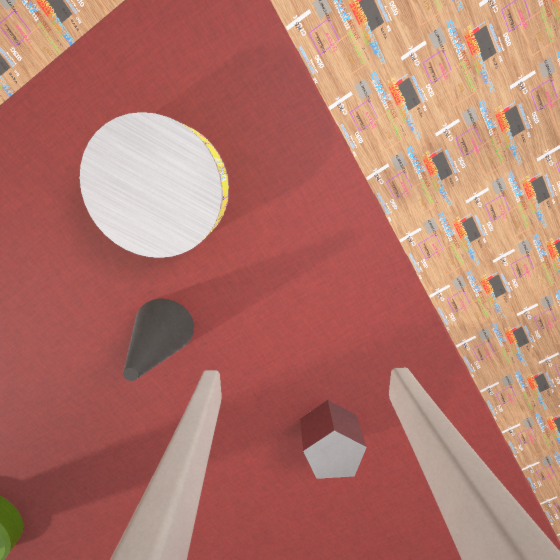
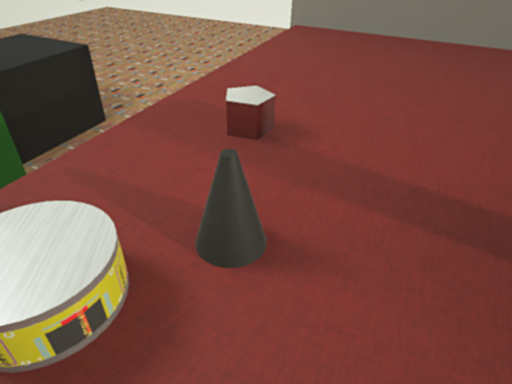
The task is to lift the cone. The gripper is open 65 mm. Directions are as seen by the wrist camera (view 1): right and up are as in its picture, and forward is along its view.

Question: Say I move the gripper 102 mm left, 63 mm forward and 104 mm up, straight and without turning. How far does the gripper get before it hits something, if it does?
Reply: All the way
